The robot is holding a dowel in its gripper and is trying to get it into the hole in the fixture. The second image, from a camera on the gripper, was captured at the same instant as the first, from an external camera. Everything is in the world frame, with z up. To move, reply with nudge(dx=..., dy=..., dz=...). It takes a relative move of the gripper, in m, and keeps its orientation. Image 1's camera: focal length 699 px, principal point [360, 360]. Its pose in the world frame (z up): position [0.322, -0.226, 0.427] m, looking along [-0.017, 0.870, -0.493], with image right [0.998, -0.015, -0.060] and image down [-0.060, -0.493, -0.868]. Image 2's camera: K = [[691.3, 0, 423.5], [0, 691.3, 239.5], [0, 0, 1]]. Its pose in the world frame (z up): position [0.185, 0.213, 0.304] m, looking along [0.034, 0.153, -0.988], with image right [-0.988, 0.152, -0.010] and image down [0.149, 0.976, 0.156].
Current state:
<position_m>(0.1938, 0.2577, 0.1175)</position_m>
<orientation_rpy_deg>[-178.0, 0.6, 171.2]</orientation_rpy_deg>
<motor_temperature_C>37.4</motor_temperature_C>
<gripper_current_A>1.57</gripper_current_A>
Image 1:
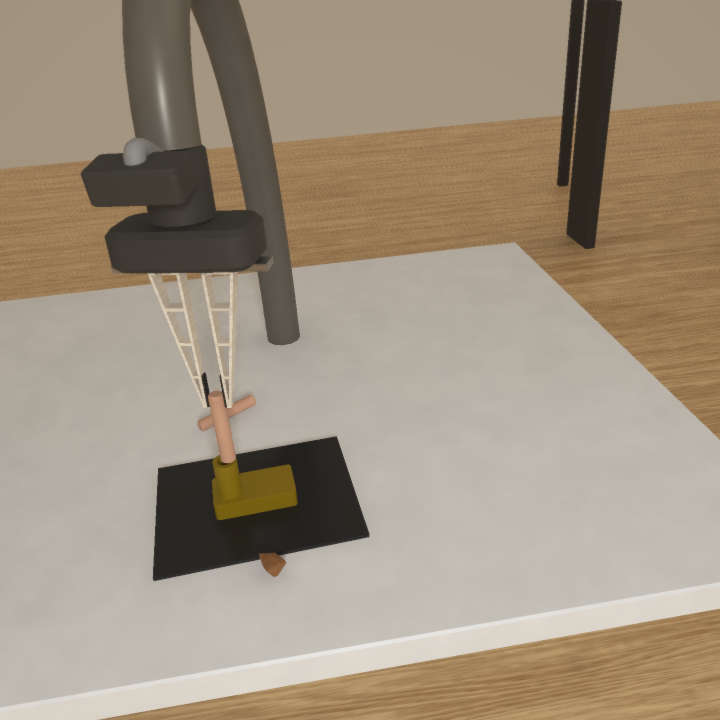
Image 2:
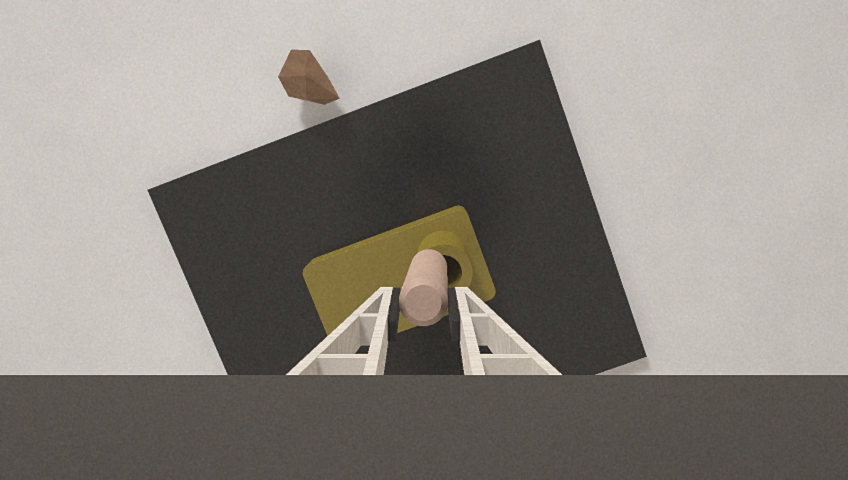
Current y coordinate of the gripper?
0.2577 m

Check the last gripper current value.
1.57 A
